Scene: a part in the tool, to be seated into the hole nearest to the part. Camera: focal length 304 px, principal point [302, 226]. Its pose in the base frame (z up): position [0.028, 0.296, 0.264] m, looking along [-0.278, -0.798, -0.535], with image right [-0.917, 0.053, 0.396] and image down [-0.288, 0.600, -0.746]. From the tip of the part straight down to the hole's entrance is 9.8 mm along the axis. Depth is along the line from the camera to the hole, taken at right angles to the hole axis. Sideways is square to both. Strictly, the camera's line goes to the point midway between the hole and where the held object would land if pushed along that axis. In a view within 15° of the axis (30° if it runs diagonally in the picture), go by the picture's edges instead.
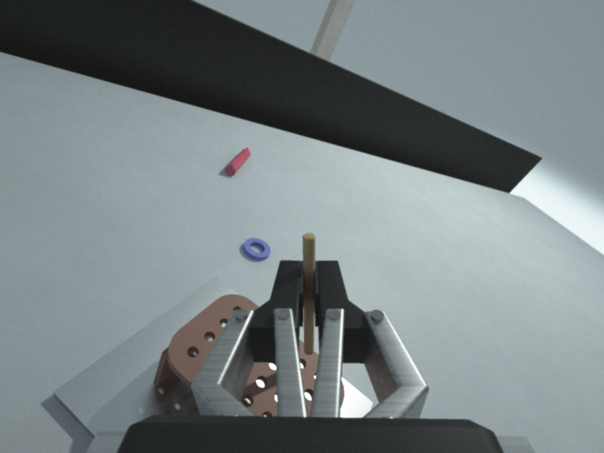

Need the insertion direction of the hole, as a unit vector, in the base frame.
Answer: [0.00, 0.00, -1.00]
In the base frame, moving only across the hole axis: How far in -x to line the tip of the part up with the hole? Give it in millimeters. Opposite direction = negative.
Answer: 0.0
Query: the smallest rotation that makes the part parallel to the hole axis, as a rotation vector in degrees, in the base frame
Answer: [-7, -24, 0]
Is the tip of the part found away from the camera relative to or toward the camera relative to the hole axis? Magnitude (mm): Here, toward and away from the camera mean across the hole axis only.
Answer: Away, 1.1 mm
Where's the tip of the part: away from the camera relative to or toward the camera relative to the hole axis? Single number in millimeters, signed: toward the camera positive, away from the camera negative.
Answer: -1.1
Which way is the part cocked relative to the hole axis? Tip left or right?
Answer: Right
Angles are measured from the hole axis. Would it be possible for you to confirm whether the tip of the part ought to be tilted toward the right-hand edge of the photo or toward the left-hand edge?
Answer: It ought to be tilted toward the left-hand edge.
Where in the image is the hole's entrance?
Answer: [301, 363]
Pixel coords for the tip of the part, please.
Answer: [308, 351]
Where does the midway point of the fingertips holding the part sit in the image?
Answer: [309, 276]
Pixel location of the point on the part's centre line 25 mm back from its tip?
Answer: [309, 318]
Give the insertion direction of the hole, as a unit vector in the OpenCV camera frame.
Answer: [-0.40, 0.75, 0.53]
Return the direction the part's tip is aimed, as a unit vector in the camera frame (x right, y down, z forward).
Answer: [0.01, 0.86, 0.51]
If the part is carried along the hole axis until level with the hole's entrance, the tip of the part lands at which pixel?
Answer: [301, 360]
